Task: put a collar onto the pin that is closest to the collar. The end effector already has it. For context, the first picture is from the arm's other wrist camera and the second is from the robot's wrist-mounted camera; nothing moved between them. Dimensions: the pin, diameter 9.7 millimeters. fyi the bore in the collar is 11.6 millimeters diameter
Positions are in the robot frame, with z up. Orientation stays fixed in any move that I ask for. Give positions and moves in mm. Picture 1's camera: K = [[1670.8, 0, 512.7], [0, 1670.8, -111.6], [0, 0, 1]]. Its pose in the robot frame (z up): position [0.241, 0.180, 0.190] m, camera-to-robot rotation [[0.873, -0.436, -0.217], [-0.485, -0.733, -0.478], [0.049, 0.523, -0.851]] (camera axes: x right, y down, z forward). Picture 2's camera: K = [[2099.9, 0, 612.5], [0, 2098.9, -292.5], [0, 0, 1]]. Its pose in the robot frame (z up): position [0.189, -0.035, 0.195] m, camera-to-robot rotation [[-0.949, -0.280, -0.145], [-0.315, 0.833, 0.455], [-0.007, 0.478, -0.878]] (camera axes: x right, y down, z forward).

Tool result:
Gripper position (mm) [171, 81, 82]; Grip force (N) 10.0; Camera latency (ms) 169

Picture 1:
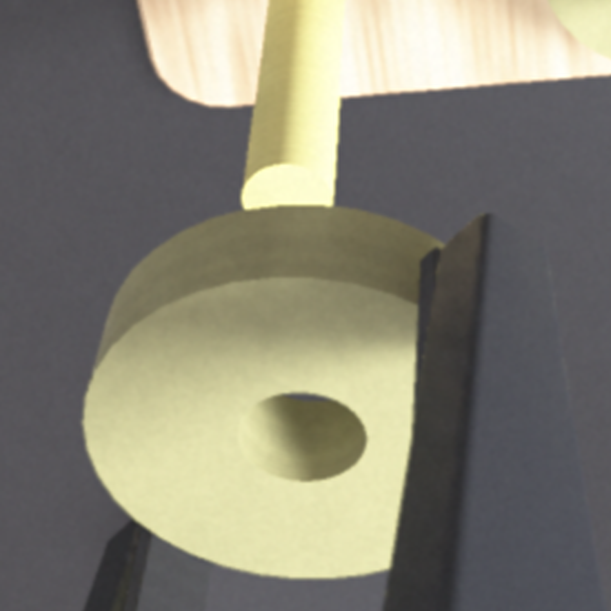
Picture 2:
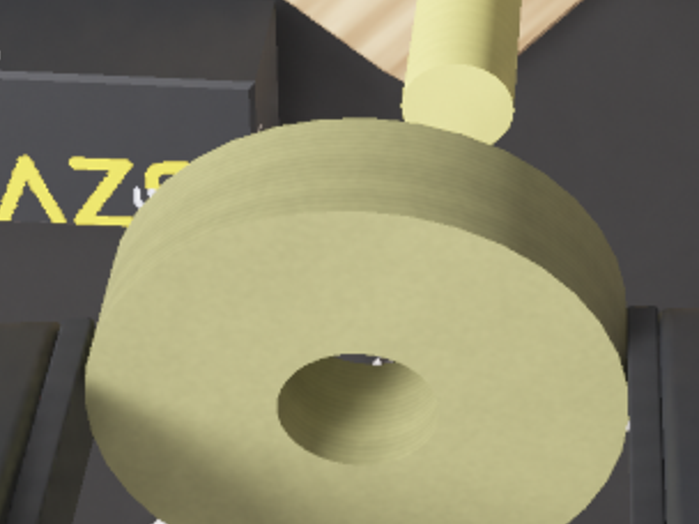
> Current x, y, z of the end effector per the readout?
[171, 81, 82]
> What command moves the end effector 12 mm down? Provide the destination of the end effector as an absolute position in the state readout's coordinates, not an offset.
[171, 81, 70]
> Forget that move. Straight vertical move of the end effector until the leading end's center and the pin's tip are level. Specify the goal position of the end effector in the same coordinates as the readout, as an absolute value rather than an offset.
[171, 81, 57]
